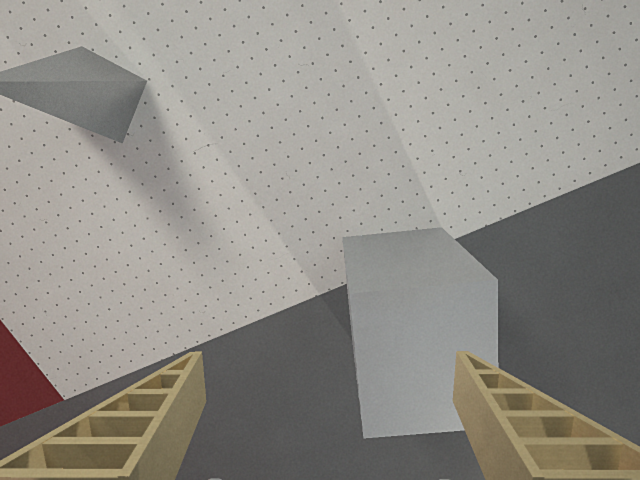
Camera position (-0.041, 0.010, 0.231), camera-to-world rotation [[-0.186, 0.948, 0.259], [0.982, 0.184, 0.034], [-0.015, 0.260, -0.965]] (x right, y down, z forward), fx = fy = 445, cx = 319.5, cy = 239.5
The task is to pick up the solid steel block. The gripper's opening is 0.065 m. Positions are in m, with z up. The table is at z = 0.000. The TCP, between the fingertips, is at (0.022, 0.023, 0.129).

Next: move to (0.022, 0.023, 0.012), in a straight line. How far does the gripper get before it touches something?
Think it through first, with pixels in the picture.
Path of the gripper's tip: (328, 376) to (327, 249)
Height above the table: 0.129 m to 0.012 m
After 0.049 m, a finger hits the solid steel block at (416, 320).
Answer: About 0.049 m

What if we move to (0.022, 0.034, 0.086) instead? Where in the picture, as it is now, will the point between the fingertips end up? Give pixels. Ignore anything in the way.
(359, 315)

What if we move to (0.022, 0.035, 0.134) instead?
(377, 397)

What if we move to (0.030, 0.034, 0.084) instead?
(354, 331)

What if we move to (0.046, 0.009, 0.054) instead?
(286, 323)

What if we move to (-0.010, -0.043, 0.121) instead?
(99, 202)

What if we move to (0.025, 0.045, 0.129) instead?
(410, 399)

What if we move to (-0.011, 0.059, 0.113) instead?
(480, 264)

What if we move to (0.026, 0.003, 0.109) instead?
(261, 339)
